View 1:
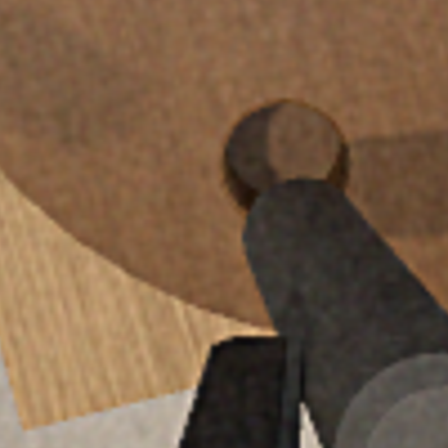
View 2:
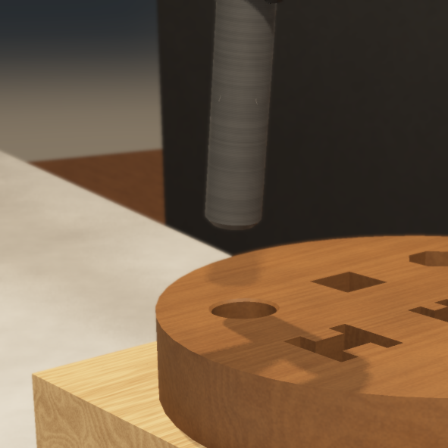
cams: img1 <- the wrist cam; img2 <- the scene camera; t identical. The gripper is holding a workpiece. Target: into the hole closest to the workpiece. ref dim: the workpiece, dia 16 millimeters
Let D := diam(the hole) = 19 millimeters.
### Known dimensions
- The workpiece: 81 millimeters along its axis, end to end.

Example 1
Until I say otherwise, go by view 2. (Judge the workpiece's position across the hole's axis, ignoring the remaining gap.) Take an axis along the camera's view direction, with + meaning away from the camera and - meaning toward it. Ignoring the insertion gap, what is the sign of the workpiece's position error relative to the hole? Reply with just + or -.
-
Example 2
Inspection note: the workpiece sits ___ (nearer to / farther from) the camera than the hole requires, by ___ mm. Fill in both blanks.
Nearer to, 3.4 mm
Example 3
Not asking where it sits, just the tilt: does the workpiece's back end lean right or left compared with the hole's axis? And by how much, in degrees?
5 degrees right
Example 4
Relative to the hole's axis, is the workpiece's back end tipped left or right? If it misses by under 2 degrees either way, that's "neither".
Right
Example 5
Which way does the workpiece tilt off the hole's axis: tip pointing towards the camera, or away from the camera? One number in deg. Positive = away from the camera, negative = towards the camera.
5
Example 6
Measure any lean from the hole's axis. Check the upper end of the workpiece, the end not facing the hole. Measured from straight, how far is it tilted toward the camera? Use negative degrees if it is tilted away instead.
5°
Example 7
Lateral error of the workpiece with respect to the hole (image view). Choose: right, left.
Left
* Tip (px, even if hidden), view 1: (300, 233)
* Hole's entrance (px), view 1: (283, 165)
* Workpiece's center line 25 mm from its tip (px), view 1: (328, 279)
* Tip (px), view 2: (232, 223)
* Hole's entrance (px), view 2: (244, 308)
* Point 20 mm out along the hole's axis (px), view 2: (242, 241)
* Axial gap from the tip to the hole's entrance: 26.2 mm
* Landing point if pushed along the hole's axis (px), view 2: (234, 312)
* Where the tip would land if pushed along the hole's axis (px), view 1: (296, 189)
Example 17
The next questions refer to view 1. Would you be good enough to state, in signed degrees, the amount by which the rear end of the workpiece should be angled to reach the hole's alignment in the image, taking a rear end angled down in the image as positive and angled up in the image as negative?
+2°
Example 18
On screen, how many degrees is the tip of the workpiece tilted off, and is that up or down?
2°, down
